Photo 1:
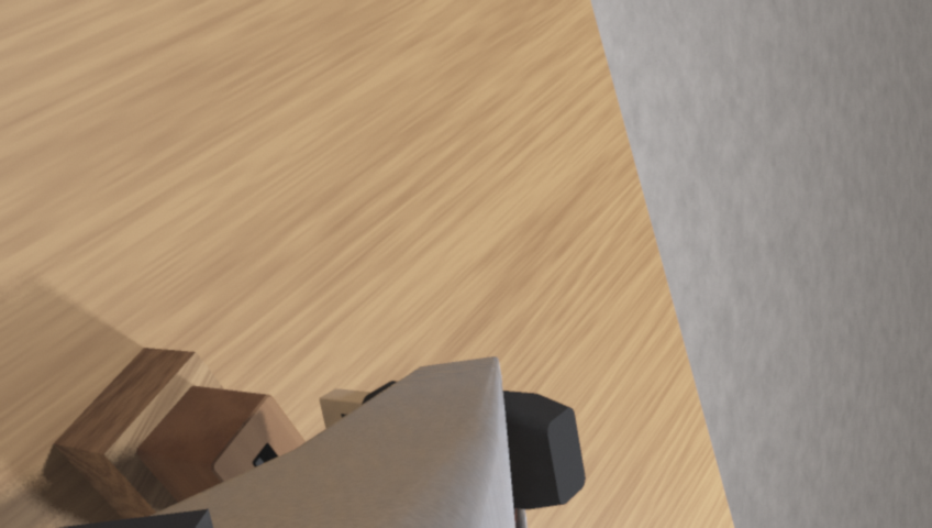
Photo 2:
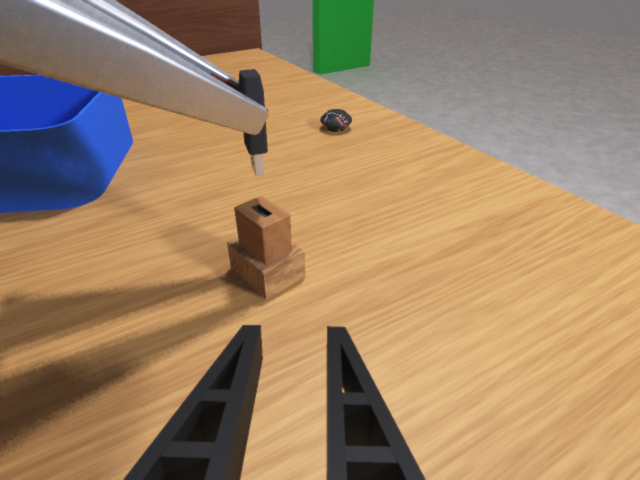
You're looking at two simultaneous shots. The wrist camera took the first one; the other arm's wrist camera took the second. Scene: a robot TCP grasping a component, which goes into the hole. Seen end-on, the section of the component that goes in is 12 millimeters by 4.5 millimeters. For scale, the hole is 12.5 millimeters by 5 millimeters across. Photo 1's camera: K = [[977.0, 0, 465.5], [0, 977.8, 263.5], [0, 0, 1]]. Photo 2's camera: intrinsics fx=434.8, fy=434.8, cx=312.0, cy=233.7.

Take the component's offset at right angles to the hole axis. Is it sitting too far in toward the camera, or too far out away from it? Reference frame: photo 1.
Too far in toward the camera
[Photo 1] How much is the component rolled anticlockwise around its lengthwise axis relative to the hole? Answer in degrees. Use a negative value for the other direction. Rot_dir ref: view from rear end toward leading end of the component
-24
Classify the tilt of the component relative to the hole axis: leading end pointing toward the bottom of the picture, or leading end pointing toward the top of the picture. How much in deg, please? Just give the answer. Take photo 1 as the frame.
0°
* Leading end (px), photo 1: (334, 425)
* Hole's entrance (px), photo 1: (276, 474)
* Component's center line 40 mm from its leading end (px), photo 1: (526, 450)
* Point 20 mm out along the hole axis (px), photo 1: (354, 489)
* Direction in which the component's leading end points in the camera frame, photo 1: [-0.79, 0.01, 0.61]
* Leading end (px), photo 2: (257, 170)
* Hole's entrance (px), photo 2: (261, 210)
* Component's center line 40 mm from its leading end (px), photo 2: (251, 89)
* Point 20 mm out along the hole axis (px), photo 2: (258, 174)
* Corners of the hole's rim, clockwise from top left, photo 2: (250, 207), (258, 203), (273, 213), (265, 217)
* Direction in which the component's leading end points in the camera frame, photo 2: [0.00, 0.82, 0.58]
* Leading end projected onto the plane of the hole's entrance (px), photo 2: (260, 199)
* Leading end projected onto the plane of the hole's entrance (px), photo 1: (269, 416)
